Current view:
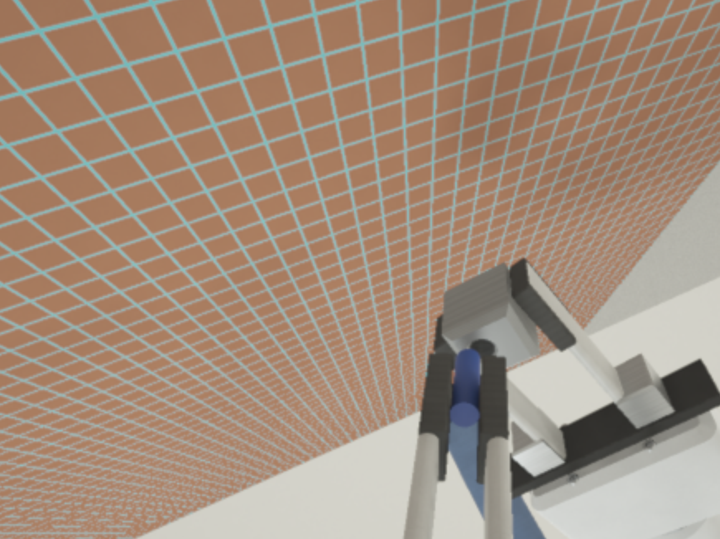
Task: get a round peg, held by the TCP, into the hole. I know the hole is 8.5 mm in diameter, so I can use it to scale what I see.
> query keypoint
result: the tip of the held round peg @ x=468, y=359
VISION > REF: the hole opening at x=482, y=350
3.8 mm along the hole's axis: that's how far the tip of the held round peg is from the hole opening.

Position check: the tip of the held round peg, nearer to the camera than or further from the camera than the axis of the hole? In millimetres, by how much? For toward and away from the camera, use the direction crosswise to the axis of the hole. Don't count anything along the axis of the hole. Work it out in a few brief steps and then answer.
Leading end at x=468, y=359, hole at x=482, y=350
Gap along the axis ≈ 3.8 mm
Pushed straight in, it lands at x=468, y=351
Its miss has a component of 0.8 px further from the camera
Scale that way ≈ 2.36 px/mm
Offset = 0.8 / 2.36 = 0.3 mm
Answer: Further, 0.3 mm

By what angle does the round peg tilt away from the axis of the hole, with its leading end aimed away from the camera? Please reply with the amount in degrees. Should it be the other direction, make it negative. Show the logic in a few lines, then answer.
Leading end at x=468, y=359
30 mm back along its center line: x=464, y=412
If it were straight, that would be at x=468, y=431
The difference has a component of 17.1 px nearer to the camera
At about 2.49 px/mm, that's 17.1 / 2.49 = 6.9 mm
Its rear end leans asin(6.9 / 30) = 13° that way, so its leading end points further from the camera
Answer: +13

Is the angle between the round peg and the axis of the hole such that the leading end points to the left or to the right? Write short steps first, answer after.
Leading end at x=468, y=359
30 mm back along its center line: x=464, y=412
If it were straight, that would be at x=468, y=431
The difference has a component of 3.0 px to the left
At about 3.7 px/mm, that's 3.0 / 3.7 = 0.8 mm
Its rear end leans asin(0.8 / 30) = 2° that way, so its leading end points to the right
Answer: Right

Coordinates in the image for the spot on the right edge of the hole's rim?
x=495, y=350

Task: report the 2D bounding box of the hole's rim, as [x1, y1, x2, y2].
[469, 340, 495, 360]

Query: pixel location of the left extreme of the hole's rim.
x=468, y=351

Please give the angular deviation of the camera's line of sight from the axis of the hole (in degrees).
40°

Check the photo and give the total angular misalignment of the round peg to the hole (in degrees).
13°

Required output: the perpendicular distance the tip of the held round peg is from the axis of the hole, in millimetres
4.6 mm
